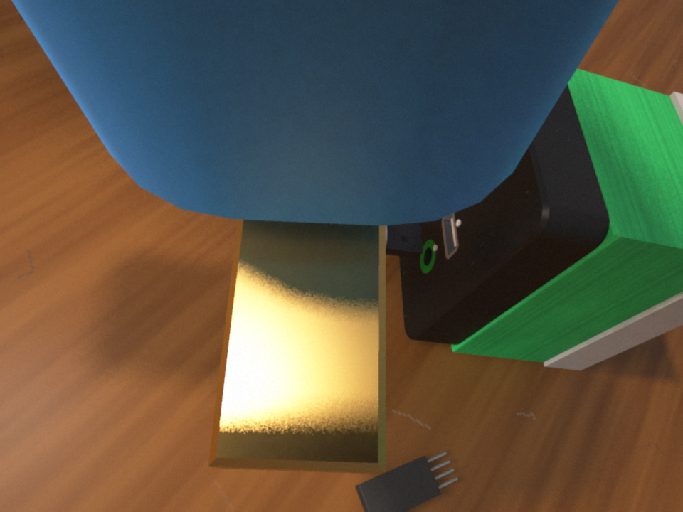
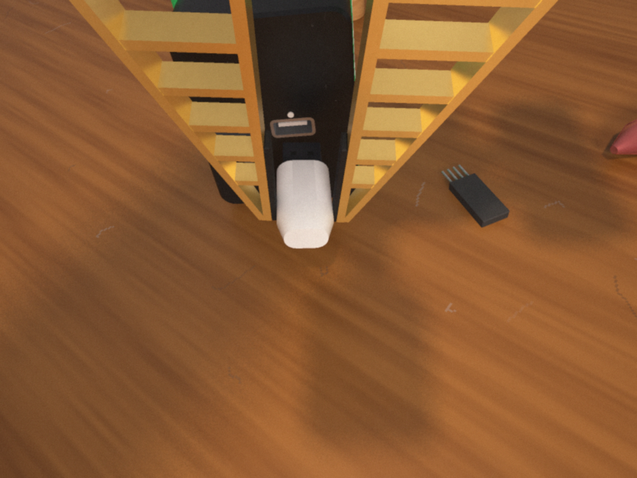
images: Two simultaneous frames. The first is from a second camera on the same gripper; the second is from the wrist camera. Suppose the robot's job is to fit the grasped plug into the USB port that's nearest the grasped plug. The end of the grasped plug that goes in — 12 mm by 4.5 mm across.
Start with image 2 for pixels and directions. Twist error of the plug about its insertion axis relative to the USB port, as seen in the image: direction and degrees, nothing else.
clockwise 7.5°

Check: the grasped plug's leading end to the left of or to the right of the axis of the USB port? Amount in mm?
3 mm right

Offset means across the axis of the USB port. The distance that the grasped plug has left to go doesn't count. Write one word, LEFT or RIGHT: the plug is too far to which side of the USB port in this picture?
RIGHT

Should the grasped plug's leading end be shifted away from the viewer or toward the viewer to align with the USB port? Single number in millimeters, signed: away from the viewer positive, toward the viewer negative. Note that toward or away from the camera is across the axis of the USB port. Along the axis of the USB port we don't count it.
0

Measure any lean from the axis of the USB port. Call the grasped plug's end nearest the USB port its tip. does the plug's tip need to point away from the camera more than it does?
no

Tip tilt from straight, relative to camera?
2.2° away from the camera.
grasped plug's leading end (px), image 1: x=418, y=236
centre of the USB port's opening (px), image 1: x=449, y=233
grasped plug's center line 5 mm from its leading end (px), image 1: x=402, y=233
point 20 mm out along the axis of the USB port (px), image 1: x=386, y=221
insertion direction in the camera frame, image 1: [0.95, 0.15, 0.28]
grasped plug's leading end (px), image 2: x=301, y=147
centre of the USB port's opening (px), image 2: x=292, y=127
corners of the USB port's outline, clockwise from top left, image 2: x=272, y=122, x=311, y=119, x=312, y=132, x=275, y=135
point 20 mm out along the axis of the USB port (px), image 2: x=290, y=168
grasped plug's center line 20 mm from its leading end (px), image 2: x=303, y=190
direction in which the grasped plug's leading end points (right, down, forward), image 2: [-0.06, -0.75, 0.66]
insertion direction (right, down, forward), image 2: [0.00, -0.78, 0.63]
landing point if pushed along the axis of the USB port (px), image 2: x=302, y=127
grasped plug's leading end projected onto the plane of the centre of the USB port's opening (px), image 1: x=451, y=242

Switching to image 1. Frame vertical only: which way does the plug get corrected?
Toward the top
